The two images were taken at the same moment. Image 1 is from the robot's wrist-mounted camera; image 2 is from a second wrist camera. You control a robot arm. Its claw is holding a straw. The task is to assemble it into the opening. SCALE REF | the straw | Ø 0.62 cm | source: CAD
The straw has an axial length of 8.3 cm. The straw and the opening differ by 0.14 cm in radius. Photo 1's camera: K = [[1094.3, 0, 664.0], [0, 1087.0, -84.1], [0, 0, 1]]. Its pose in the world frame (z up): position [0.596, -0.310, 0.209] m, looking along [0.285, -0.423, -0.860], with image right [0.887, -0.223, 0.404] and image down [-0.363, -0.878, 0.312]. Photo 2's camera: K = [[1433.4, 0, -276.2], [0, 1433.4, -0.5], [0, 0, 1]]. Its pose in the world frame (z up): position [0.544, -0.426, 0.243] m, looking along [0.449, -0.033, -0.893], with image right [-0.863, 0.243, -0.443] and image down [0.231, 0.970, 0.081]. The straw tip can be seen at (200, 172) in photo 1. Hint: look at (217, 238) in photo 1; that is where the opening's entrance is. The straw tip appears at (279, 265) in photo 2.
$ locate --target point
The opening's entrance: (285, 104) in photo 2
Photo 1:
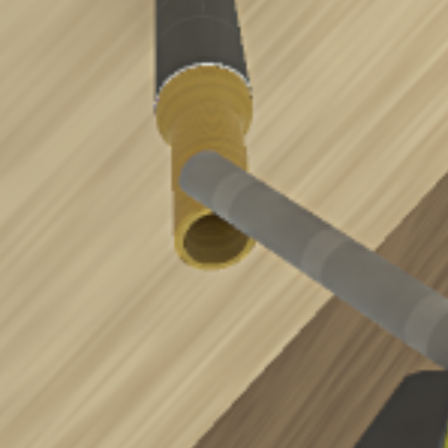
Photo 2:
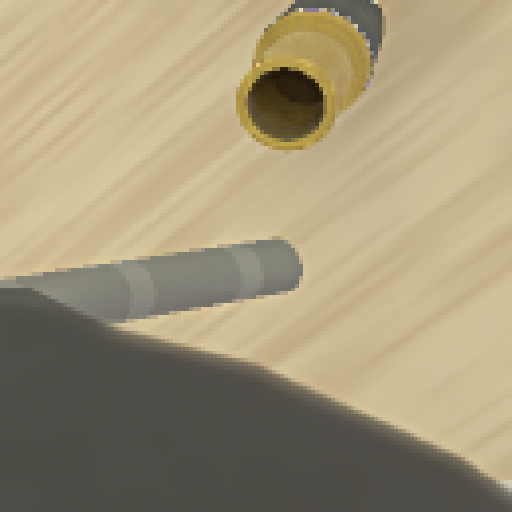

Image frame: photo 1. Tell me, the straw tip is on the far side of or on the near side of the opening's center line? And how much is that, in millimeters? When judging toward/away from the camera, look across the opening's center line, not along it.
near side, 17.1 mm

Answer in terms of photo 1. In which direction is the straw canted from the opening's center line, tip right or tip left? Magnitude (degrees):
left, 30°

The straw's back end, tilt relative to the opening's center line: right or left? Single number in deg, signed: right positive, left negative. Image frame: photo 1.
30

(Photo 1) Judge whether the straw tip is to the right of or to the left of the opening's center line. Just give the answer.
left

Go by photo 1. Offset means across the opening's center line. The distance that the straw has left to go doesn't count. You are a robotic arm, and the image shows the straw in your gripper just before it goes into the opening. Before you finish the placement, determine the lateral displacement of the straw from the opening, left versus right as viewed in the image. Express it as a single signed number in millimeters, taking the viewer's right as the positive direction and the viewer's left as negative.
-1.3 mm

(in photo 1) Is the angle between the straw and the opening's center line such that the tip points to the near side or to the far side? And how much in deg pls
near side, 2°

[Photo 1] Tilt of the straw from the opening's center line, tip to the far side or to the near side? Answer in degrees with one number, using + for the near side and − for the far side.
2
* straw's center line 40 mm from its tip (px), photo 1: (408, 308)
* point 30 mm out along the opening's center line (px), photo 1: (230, 377)
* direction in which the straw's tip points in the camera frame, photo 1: [-0.81, -0.26, 0.53]
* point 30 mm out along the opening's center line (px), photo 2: (258, 147)
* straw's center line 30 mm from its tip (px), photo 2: (98, 295)
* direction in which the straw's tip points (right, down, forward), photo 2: [0.83, 0.00, 0.55]
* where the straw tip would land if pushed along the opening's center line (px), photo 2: (287, 245)
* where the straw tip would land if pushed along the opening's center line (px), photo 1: (198, 136)
